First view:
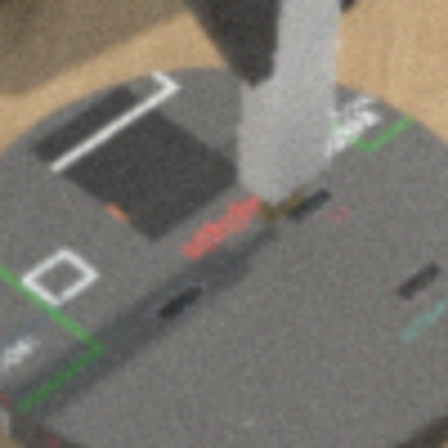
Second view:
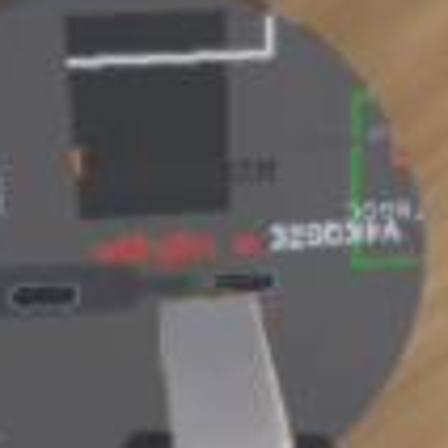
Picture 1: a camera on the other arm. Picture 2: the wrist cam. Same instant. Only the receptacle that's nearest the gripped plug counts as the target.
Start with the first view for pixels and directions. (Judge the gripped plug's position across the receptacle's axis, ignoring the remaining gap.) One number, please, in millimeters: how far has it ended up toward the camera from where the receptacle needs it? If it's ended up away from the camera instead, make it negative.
+4 mm

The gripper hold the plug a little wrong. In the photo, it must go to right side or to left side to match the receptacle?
Right side

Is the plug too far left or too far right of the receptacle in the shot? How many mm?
Left, 4 mm
